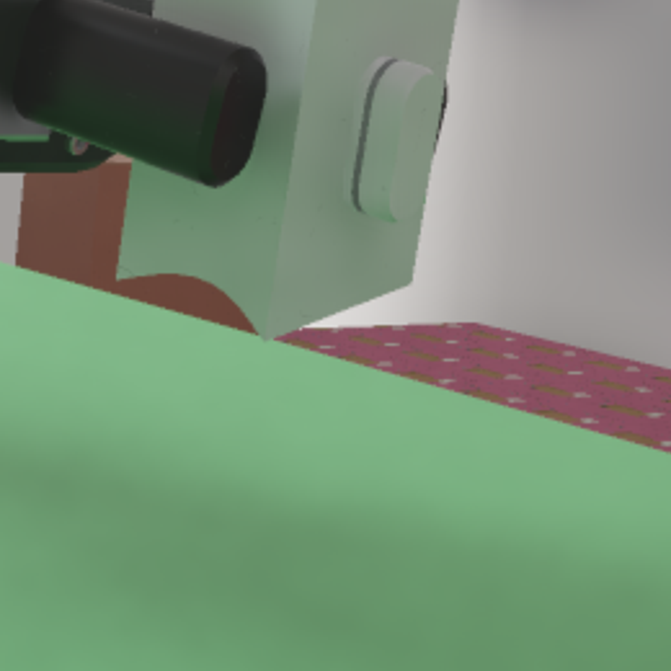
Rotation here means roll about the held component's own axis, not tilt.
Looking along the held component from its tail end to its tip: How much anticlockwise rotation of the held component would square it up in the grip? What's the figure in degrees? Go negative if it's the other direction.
9
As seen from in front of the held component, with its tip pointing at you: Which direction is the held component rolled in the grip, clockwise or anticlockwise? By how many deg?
9 degrees anticlockwise
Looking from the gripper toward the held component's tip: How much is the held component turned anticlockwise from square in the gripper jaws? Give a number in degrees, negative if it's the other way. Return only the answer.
-9
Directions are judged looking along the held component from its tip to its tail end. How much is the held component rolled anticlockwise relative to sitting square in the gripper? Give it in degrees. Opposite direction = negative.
9
